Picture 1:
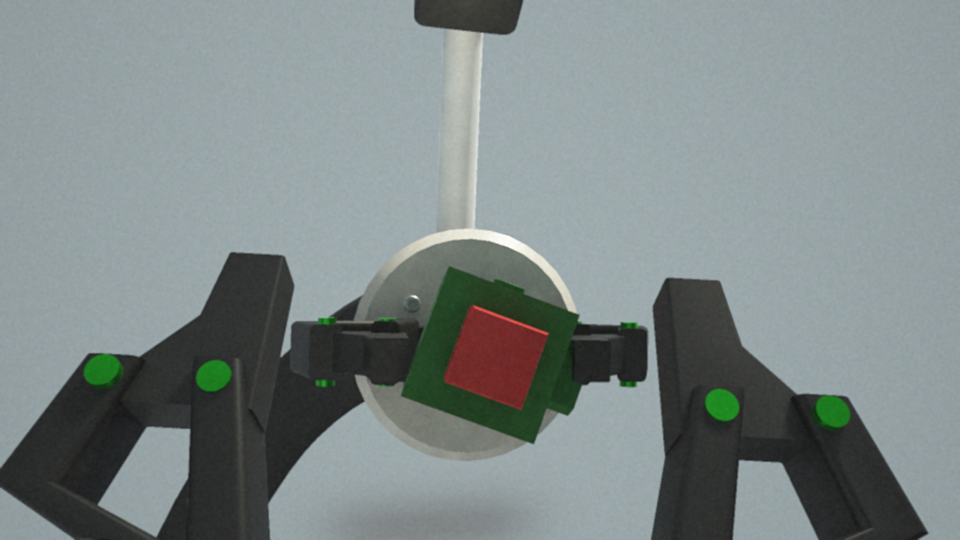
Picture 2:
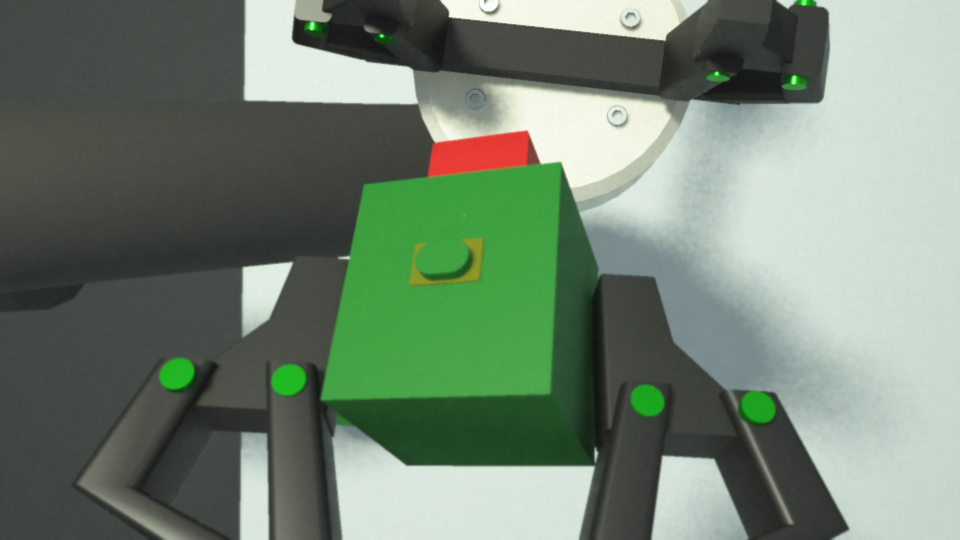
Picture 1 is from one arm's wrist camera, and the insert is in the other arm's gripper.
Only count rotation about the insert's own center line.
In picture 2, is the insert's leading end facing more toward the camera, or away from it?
Away
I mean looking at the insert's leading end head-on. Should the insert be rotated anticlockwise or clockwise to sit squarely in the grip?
Anticlockwise
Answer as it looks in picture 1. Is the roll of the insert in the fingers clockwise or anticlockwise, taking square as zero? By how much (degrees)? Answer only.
19° clockwise
